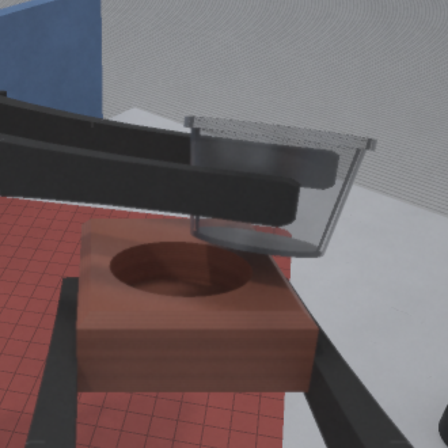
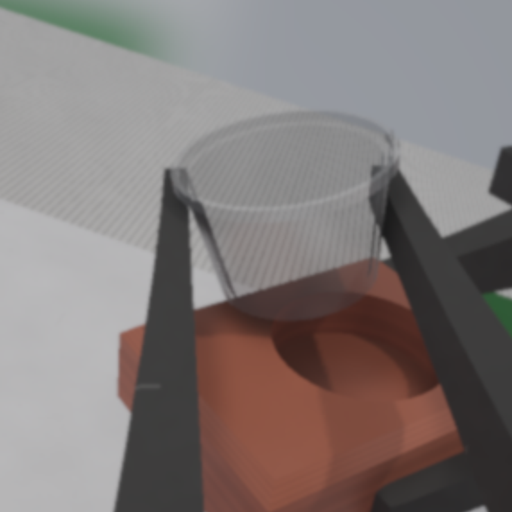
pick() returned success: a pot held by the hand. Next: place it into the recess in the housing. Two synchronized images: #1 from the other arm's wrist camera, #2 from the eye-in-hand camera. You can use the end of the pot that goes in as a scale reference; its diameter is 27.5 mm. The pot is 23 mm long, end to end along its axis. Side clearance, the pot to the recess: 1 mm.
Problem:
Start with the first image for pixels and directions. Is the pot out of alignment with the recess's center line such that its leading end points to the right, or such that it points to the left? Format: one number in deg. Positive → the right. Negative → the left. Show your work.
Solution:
Leading end at [255, 243]
20 mm back along its center line: [275, 144]
If it were straight, that would be at [267, 146]
The difference has a component of 9.0 px to the right
At about 5.22 px/mm, that's 9.0 / 5.22 = 1.7 mm
Its rear end leans asin(1.7 / 20) = 5° that way, so its leading end points to the left
Final answer: -5

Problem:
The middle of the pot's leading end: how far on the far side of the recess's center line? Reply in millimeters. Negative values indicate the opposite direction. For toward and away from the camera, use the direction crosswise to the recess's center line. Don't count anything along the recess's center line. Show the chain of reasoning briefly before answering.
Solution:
The first image: leading end at [255, 243], recess at [180, 266]
The second image: leading end at [298, 273], recess at [359, 341]
Let g be the gap along the axis, d the offset away from the first image's camera, and s the offset to the right in the first image
s ≈ 15.0 mm
In the first image it looks 5.8 mm out along the axis: 0.92 g + 0.39 d - 0.02 s = 5.8
In the second image it looks -12.7 mm across the axis (right is positive): -0.81 d - 0.58 s = -12.7
Solving: g = 4.5 mm, d = 4.9 mm
Final answer: 4.9

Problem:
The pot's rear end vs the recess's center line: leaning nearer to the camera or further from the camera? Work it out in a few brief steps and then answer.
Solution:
If it were straight, the pot would be seen about 70° from end-on
It's seen about 82° from end-on
Its rear end leans 82 - 70 = 12° further from the camera, so its leading end points nearer to the camera
Final answer: further

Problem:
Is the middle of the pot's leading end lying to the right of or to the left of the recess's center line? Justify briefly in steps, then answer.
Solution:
Leading end at [255, 243], recess at [180, 266]
Gap along the axis ≈ 4.6 mm
Pushed straight in, it lands at [253, 263]
Its miss has a component of 72.8 px to the right
Scale that way ≈ 4.84 px/mm
Offset = 72.8 / 4.84 = 15.0 mm
Final answer: right
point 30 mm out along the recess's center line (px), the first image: [189, 119]
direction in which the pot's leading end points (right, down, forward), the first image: [-0.13, 0.96, 0.26]
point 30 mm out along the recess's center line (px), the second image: [391, 179]
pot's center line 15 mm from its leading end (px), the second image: [288, 198]
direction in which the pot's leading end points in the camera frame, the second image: [0.16, 0.87, 0.47]
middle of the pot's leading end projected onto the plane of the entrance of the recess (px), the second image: [294, 295]

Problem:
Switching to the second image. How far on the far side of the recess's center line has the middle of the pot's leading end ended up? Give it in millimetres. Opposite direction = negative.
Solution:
10.1

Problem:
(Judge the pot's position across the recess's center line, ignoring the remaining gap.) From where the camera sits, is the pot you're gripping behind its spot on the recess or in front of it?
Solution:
Behind
